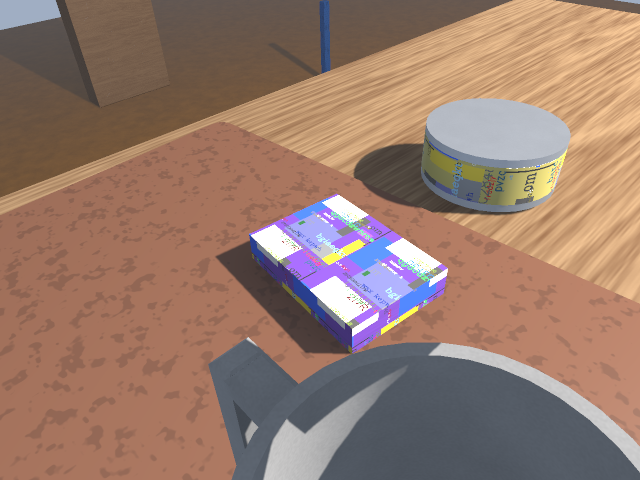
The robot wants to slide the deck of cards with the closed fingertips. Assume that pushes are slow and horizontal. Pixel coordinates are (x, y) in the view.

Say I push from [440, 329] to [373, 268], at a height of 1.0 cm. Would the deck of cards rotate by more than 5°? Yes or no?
Yes
